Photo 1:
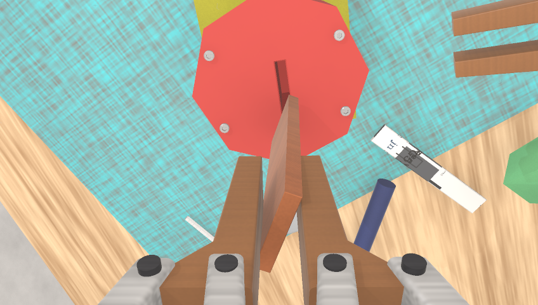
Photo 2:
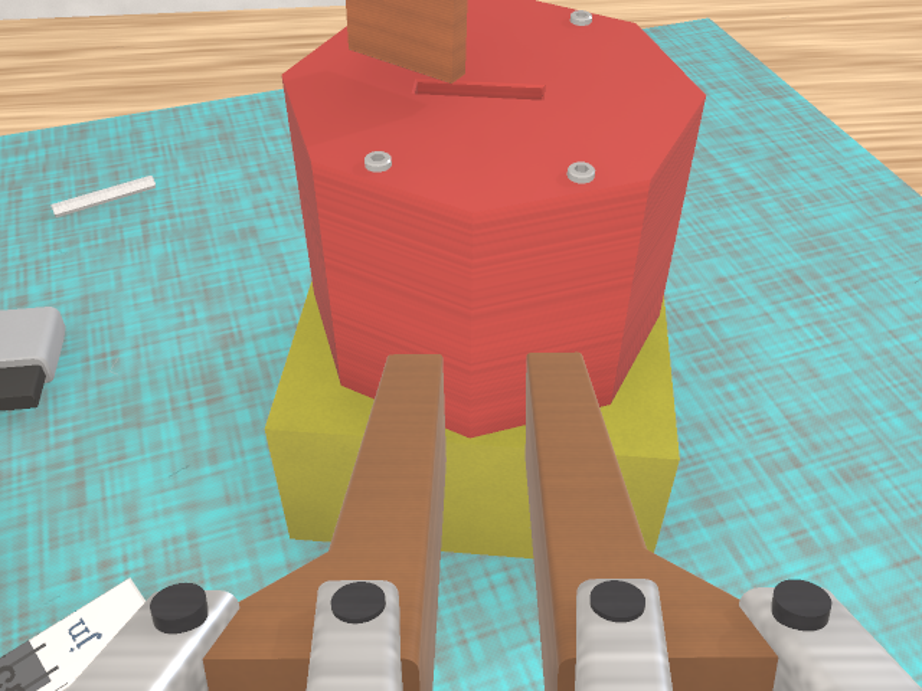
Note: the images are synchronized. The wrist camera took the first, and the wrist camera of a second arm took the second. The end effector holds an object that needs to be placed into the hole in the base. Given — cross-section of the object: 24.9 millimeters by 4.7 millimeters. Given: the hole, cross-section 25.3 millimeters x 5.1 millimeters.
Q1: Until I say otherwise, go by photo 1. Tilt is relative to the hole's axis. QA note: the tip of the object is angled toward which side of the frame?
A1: Right

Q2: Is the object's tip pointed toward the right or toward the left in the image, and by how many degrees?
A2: Toward the right, 2°

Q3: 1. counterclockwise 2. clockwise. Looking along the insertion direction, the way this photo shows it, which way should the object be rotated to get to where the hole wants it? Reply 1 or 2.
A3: 1

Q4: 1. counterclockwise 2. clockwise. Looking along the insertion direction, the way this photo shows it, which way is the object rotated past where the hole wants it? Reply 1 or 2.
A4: 2

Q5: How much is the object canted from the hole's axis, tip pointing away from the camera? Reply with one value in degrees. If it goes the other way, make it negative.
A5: 1

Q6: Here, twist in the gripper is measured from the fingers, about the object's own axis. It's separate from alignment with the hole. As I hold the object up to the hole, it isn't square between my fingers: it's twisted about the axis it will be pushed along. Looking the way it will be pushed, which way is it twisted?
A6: Clockwise

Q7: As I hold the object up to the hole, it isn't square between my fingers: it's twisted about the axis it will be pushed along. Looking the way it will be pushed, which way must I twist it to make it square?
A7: Counterclockwise

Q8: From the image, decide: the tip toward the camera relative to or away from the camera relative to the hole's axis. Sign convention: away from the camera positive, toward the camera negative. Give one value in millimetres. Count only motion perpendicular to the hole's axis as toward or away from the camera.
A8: 15
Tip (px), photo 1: (284,119)
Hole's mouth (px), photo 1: (283,87)
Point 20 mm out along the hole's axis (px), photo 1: (284,99)
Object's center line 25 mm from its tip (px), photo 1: (283,137)
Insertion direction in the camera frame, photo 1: [0.02, -0.40, 0.92]
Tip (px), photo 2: (405,62)
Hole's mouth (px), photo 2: (478,89)
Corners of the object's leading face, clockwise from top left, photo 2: (348,50), (362,41), (465,75), (451,84)
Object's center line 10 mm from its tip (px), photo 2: (405,13)
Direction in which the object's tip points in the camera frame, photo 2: [-0.02, 0.73, 0.69]
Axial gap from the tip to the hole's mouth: 4 mm
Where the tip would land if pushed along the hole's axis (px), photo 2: (406,81)
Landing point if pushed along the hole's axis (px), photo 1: (284,117)
